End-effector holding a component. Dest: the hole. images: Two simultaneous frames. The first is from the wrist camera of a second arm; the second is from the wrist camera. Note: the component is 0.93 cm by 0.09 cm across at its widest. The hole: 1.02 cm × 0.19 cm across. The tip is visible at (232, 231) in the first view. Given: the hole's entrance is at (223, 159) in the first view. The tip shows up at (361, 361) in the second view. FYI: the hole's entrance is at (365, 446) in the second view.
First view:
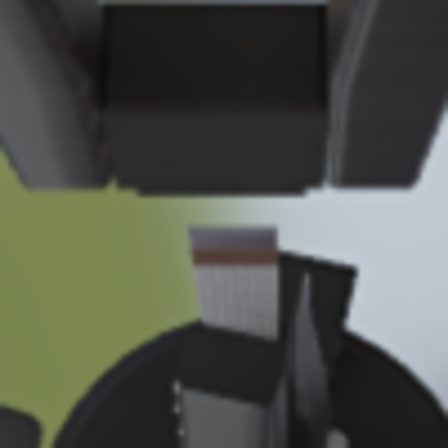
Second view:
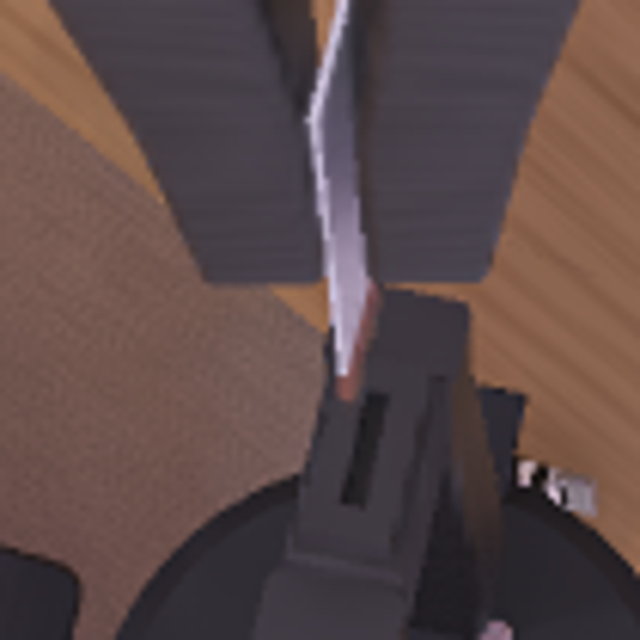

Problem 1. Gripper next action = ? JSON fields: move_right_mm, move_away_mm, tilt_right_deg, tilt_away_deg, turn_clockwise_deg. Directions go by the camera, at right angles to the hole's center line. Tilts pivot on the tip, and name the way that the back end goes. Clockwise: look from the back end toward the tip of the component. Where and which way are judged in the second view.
{"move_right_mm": -0.4, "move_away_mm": -0.2, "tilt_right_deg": 0, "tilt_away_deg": 0, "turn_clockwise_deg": 0}
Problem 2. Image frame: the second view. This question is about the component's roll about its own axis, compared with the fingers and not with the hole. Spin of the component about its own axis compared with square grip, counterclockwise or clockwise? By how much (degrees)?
13° clockwise
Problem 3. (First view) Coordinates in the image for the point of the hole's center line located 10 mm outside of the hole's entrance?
(226, 196)
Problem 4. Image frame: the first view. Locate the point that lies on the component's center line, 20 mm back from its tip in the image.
(237, 289)
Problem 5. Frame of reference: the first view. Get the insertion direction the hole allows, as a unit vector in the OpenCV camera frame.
[0.00, -0.38, -0.92]
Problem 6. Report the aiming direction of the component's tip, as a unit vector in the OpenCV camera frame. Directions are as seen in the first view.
[0.00, -0.38, -0.92]
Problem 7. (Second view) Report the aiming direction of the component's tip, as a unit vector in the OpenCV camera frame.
[-0.02, 0.37, 0.93]
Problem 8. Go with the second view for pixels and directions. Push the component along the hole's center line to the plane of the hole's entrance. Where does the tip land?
(369, 443)
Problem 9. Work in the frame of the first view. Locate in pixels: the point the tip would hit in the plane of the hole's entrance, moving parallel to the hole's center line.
(226, 156)
